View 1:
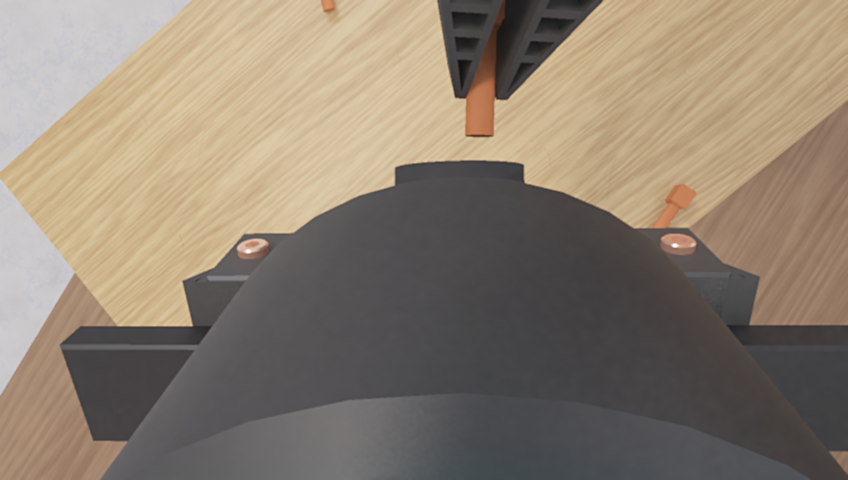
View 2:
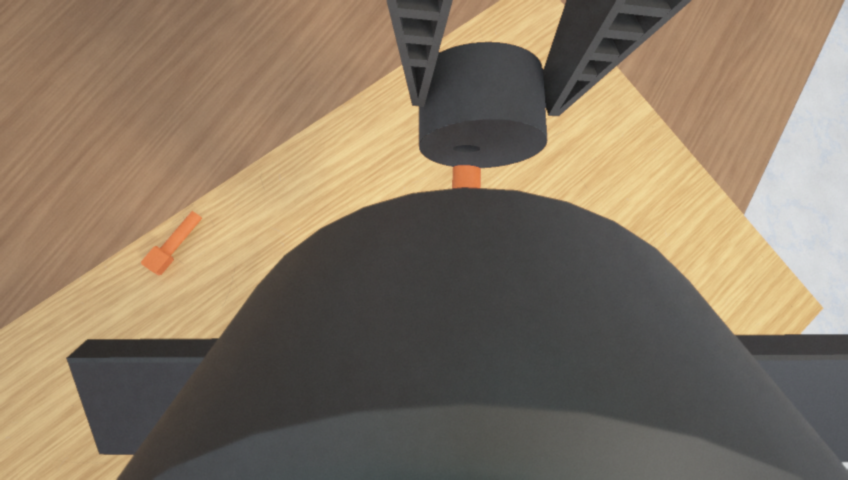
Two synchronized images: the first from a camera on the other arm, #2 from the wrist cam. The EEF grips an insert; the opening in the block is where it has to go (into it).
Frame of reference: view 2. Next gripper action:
Swing the insert's tail end 2° right, pivoting on its tip. Shift the insert 5.3 mm away from the camera. Then slide it straight in.
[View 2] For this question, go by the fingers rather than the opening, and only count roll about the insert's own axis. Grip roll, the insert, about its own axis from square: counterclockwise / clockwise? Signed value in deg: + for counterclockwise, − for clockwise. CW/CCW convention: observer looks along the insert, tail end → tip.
-14
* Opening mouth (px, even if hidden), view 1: (473, 167)
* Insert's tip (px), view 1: (479, 136)
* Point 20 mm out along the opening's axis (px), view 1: (472, 93)
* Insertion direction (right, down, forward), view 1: [0.01, 1.00, 0.02]
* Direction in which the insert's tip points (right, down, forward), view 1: [-0.03, 1.00, 0.02]
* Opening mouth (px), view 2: (466, 148)
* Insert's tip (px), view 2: (466, 168)
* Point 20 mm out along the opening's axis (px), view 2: (469, 219)
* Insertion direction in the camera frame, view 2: [-0.01, -0.97, 0.23]
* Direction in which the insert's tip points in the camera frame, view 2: [0.03, -0.97, 0.24]
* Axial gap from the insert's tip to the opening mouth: 7.7 mm
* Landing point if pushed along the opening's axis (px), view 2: (465, 141)
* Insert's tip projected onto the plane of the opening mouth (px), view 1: (479, 165)
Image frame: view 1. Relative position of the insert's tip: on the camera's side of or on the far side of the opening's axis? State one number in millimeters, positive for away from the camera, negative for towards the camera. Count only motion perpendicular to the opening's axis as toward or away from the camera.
-5.0
